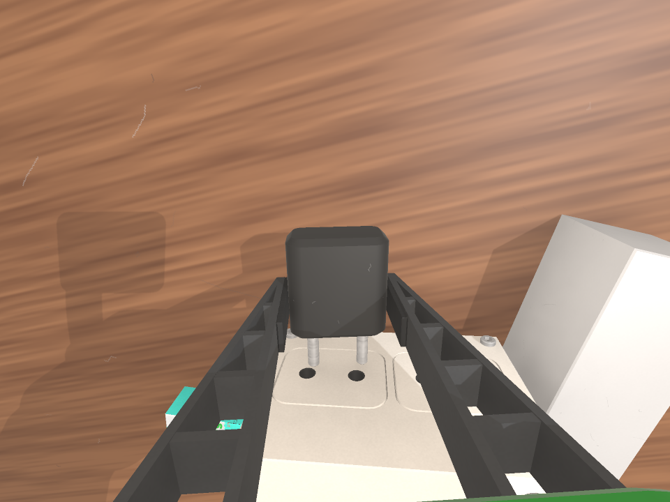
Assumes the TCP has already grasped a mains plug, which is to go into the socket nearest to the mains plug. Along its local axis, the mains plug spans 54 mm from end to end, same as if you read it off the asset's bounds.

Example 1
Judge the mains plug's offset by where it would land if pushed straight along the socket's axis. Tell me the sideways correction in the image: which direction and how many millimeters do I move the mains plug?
Left, 2.5 mm

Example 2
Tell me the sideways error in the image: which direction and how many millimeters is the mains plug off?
Right, 2.5 mm

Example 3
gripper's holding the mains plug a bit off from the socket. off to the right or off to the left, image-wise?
to the right

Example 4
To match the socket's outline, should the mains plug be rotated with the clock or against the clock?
with

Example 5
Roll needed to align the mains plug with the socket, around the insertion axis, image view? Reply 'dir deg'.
cw 8

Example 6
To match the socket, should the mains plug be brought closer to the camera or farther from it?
Closer

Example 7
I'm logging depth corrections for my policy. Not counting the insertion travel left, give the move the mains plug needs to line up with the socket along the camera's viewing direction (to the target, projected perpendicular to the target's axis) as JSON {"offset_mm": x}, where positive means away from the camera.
{"offset_mm": -4.3}

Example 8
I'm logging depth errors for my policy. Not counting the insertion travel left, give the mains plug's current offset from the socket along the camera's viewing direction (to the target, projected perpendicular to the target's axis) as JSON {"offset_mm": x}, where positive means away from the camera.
{"offset_mm": 4.3}
